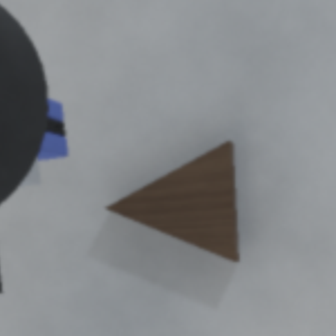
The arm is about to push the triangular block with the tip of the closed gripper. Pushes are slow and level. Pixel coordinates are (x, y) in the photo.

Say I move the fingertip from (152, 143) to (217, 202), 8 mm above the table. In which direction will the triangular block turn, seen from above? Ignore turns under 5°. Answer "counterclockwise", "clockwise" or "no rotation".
clockwise
